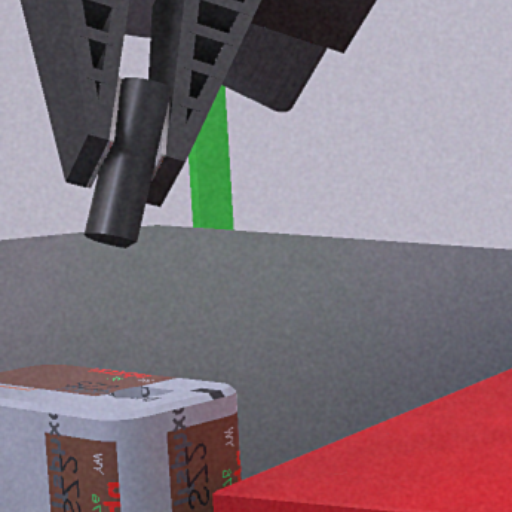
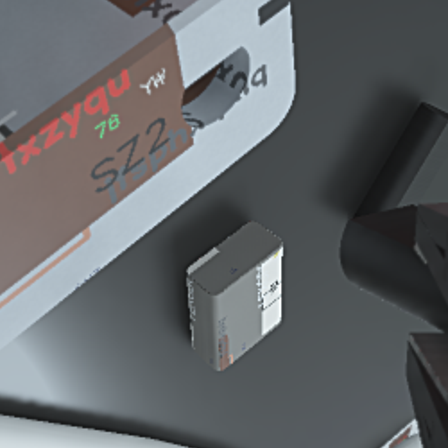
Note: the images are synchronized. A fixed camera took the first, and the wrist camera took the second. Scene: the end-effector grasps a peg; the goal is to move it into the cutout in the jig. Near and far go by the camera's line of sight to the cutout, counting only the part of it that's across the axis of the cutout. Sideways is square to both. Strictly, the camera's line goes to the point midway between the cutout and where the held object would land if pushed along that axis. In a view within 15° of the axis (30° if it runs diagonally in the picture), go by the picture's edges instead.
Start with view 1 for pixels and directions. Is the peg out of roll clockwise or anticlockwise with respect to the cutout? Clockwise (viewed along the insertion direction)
clockwise
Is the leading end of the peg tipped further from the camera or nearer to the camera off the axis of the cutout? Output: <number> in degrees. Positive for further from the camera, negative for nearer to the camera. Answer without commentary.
-15
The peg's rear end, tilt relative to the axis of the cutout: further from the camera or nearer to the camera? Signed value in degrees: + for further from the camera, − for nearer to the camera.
15
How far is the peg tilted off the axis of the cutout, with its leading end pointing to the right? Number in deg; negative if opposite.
-16
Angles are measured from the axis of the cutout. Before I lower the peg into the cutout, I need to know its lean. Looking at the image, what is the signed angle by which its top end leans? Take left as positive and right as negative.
-16°
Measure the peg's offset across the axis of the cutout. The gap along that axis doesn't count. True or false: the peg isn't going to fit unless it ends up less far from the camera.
True
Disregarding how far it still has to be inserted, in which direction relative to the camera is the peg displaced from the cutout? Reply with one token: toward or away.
away
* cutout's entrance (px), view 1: (142, 391)
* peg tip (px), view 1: (114, 241)
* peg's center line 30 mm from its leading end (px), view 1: (145, 104)
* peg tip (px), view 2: (379, 239)
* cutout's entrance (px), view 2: (216, 86)
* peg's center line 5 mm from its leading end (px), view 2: (410, 253)
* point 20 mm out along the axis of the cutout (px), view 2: (325, 162)
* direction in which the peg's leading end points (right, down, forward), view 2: [-0.49, -0.21, 0.85]
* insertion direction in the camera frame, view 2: [-0.62, -0.48, 0.62]
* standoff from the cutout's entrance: 31.7 mm
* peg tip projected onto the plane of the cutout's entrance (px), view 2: (199, 109)
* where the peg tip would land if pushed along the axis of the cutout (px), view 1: (125, 391)
